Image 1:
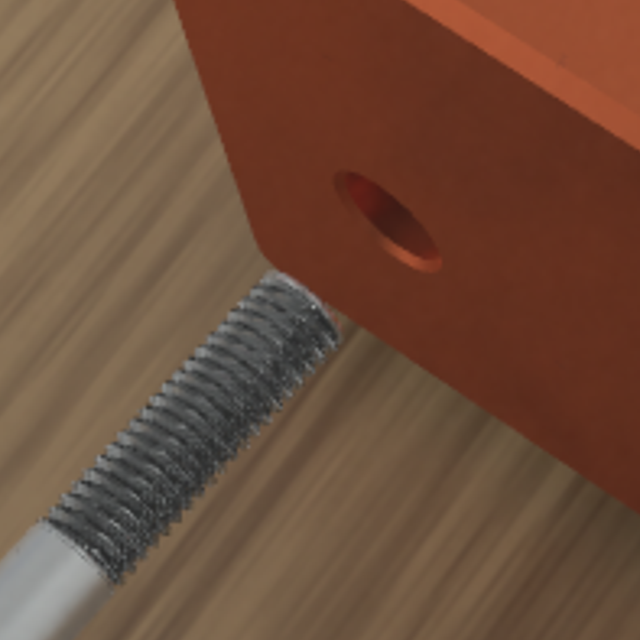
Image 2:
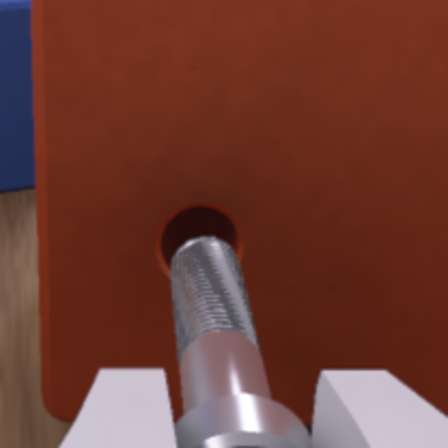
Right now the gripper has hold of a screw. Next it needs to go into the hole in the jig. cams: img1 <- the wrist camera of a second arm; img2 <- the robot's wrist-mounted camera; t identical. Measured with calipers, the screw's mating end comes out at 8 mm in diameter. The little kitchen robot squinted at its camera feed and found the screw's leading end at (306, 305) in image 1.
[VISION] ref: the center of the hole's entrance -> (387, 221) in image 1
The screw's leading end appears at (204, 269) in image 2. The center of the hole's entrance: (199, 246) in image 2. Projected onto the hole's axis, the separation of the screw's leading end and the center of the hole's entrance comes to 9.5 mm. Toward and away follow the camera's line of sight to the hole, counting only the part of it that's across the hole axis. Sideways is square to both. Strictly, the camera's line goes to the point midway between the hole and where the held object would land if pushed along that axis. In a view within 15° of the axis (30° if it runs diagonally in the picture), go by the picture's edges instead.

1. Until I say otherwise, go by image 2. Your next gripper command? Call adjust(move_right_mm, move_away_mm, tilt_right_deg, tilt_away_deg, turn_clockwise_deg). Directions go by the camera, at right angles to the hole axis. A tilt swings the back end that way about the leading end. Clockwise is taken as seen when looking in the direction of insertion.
adjust(-0.2, 0.5, 0, 0, 0)
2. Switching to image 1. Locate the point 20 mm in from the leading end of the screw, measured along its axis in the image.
(133, 495)
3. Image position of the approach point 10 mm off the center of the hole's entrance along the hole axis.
(303, 312)
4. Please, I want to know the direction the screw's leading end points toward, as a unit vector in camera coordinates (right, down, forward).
[0.59, -0.74, 0.31]
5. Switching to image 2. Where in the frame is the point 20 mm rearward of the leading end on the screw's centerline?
(216, 340)
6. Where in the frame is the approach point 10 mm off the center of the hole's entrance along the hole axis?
(204, 275)
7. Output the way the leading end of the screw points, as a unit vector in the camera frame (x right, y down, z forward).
[0.02, -0.52, 0.85]
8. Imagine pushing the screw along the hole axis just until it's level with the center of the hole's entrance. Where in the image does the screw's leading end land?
(200, 241)
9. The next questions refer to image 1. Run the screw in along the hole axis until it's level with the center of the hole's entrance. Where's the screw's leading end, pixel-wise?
(387, 218)
